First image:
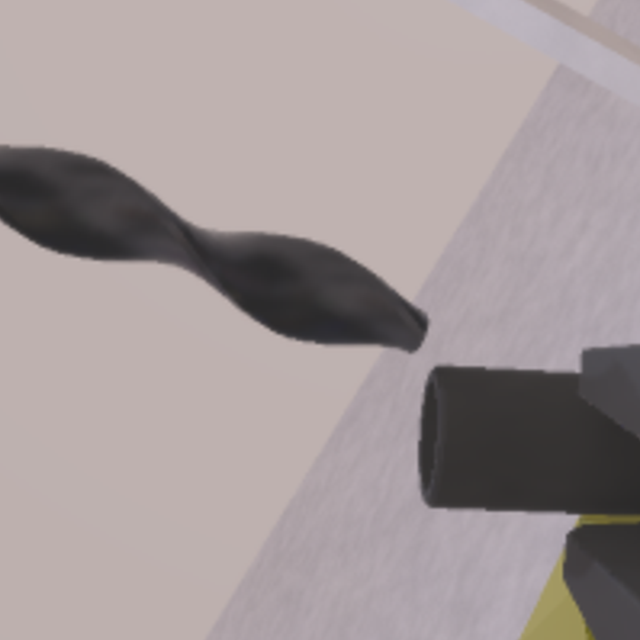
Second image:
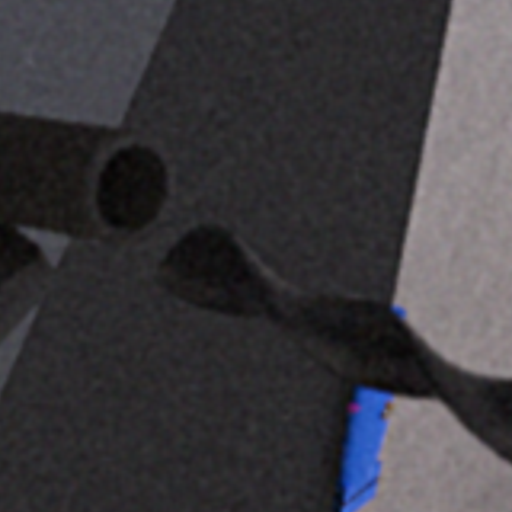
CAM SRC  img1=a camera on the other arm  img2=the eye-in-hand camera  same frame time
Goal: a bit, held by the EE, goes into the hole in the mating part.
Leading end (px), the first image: [416, 332]
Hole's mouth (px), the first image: [428, 435]
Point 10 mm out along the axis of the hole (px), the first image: [296, 429]
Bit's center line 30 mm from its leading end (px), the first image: [44, 193]
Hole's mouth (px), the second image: [132, 188]
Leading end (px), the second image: [182, 252]
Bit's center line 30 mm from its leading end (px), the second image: [446, 381]
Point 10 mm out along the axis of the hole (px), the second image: [208, 201]
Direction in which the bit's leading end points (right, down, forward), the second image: [-0.85, -0.30, 0.43]
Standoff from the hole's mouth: 1 mm
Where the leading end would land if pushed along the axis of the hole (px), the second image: [171, 250]
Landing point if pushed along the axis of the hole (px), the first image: [436, 333]
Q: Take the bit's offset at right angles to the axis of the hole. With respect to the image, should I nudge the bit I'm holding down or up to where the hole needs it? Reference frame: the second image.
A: up
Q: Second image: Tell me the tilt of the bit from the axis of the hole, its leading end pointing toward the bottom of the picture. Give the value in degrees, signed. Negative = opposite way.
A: -12
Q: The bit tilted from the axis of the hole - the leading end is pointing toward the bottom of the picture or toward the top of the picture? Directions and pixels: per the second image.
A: Up
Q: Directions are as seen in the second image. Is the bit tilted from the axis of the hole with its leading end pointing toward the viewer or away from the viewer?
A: Toward
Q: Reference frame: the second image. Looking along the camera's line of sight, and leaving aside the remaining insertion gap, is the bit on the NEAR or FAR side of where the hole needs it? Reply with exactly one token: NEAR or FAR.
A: FAR
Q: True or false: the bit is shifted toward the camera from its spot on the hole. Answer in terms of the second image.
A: False
